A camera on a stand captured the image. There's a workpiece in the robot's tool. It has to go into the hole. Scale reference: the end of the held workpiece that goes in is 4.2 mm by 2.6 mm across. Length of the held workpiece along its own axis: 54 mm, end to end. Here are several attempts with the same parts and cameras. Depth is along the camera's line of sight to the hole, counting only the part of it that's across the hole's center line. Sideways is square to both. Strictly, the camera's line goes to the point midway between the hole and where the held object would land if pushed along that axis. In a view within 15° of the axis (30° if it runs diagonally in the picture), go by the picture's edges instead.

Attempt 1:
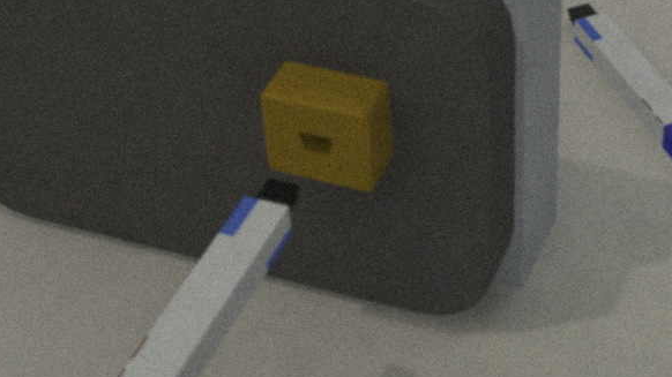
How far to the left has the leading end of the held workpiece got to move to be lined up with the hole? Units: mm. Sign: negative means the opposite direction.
0.0

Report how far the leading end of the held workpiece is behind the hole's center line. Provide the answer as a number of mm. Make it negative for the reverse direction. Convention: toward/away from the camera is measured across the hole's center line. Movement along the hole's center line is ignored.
0.0

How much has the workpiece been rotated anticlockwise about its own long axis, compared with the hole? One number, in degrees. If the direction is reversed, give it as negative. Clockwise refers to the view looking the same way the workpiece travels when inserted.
0.0

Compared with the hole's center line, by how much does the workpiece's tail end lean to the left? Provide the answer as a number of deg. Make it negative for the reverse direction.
0.0

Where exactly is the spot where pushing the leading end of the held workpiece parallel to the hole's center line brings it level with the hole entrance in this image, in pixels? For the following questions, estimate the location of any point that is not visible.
(316, 144)

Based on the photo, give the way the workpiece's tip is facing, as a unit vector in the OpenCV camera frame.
[0.32, -0.59, 0.74]

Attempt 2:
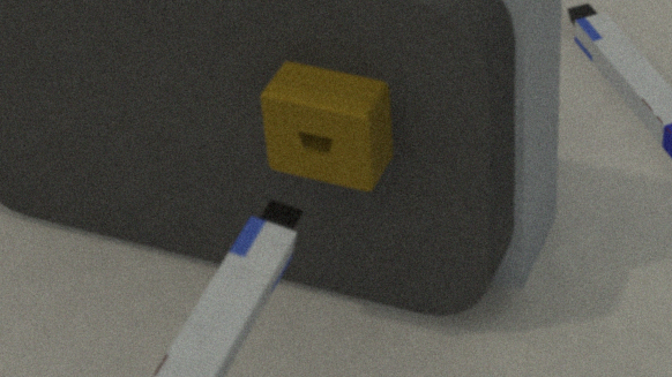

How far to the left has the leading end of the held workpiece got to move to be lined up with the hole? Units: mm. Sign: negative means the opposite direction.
+1.6

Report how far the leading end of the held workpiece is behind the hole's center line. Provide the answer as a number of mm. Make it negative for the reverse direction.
+0.5

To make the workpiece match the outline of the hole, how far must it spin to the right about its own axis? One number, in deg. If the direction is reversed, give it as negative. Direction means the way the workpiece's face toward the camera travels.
-12.3

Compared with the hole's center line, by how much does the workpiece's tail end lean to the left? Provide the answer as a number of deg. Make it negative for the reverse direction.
-2.2

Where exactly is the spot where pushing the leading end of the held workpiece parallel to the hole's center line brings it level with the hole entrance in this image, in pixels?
(325, 153)

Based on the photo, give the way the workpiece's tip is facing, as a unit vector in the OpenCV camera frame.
[0.25, -0.56, 0.79]

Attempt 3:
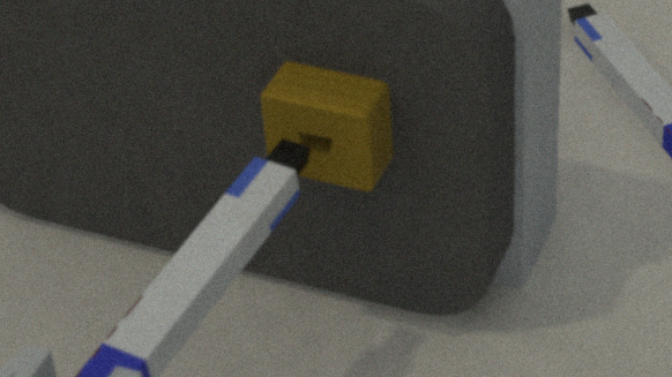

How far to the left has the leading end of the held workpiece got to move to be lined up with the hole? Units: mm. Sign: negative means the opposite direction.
-1.4

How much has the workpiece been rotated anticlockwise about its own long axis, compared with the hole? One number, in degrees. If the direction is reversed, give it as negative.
0.0

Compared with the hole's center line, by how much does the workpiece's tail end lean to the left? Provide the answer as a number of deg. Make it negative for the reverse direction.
+3.4

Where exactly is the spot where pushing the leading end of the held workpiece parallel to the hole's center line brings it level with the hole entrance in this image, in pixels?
(305, 139)

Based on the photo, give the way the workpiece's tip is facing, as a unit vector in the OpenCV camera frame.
[0.43, -0.63, 0.64]

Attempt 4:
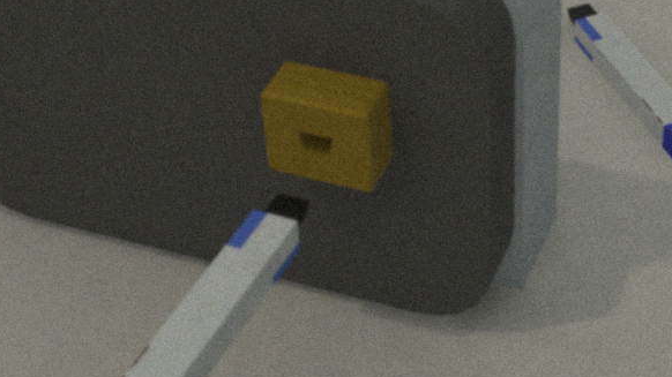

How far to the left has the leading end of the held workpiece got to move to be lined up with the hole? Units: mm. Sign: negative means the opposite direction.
+2.0

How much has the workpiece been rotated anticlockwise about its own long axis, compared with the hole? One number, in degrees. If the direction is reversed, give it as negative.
0.0

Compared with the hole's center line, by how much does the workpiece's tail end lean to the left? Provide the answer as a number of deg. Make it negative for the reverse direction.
+2.6

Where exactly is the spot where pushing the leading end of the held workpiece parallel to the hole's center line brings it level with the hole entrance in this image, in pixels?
(329, 152)

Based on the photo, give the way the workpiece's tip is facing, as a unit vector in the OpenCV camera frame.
[0.35, -0.56, 0.75]
